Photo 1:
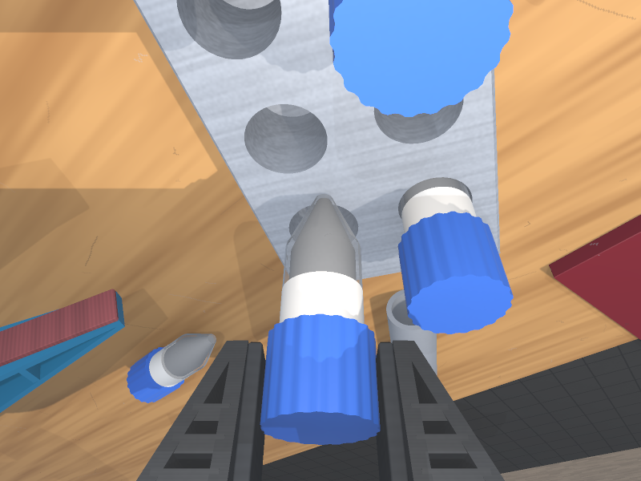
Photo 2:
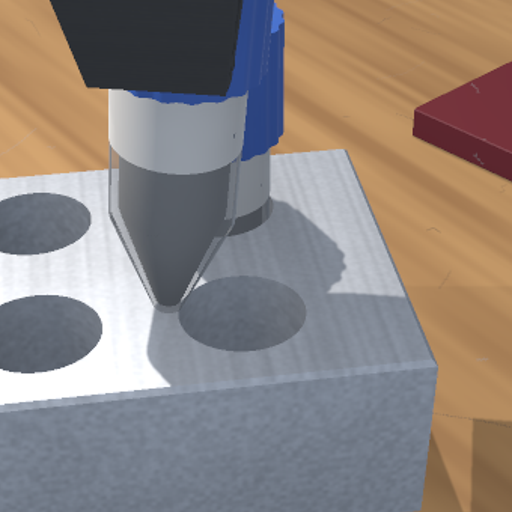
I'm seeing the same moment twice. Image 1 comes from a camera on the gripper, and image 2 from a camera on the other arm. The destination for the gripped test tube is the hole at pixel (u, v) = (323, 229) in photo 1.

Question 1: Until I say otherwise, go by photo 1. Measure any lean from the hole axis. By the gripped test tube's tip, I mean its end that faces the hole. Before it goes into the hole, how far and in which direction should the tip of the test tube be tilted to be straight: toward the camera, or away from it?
6° away from the camera

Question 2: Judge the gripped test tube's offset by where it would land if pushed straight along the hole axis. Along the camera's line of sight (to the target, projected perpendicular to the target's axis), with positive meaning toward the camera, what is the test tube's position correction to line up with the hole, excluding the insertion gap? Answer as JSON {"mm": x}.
{"mm": -8.7}

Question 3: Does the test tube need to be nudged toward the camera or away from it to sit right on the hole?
Away from it

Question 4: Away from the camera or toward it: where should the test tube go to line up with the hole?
Away from it
